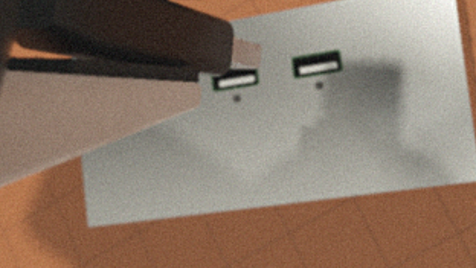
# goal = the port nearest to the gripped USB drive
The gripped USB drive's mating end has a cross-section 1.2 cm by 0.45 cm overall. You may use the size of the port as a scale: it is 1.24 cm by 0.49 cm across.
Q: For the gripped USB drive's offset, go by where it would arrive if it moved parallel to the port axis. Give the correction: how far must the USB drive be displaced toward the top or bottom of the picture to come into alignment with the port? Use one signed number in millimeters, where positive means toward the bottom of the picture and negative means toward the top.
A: -0.8 mm
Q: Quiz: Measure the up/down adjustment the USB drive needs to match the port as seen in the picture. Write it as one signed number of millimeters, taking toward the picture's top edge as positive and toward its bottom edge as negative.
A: +0.8 mm
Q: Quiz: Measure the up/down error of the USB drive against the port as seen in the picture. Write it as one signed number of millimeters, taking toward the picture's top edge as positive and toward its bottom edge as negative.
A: -0.8 mm
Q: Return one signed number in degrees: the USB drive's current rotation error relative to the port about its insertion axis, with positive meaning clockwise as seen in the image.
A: 10
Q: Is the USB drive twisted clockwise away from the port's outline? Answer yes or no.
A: Yes
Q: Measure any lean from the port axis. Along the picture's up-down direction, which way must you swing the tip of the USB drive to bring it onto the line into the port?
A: Upward
